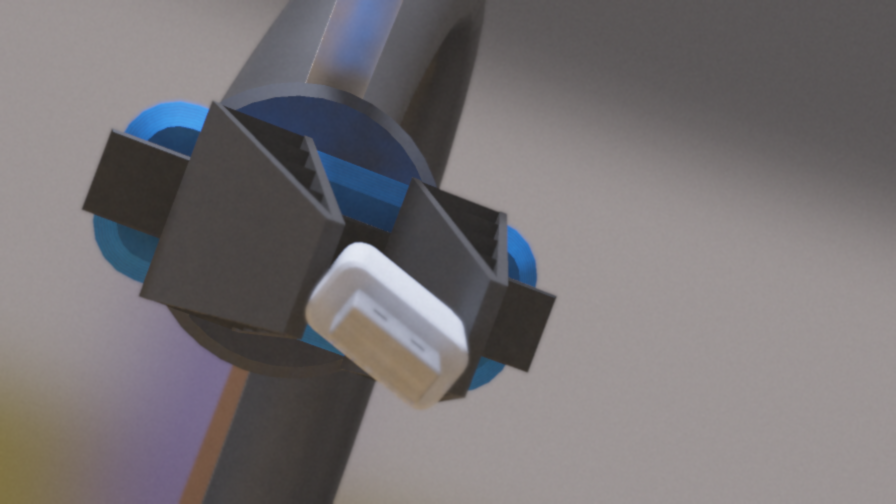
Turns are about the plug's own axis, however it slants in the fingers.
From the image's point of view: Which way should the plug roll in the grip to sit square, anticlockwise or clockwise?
anticlockwise
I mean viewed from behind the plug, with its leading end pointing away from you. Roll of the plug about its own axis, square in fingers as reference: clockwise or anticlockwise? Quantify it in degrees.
18 degrees anticlockwise
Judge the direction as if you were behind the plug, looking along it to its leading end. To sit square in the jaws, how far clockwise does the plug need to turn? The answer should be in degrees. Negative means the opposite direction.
18
